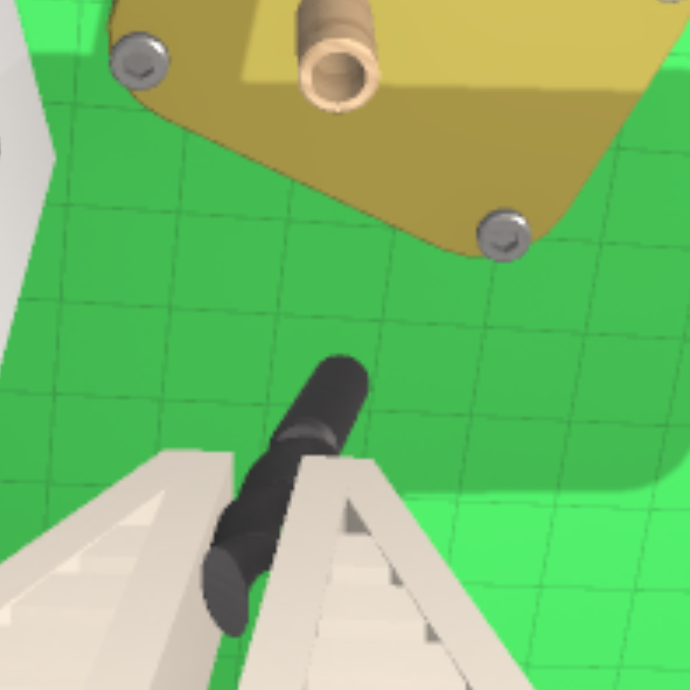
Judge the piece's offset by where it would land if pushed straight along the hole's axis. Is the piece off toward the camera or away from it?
away
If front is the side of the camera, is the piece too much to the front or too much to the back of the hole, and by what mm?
Too much to the back, 8 mm.
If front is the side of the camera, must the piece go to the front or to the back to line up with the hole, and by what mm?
To the front, 8 mm.
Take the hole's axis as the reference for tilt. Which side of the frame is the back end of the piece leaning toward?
Left
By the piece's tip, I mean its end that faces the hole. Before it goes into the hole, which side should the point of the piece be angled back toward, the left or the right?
It should be angled back toward the left.
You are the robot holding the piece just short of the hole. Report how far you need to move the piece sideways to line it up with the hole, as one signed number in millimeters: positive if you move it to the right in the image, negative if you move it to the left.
+1 mm
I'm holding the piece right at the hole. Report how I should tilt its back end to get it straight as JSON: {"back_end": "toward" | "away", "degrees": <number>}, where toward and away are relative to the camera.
{"back_end": "away", "degrees": 22}
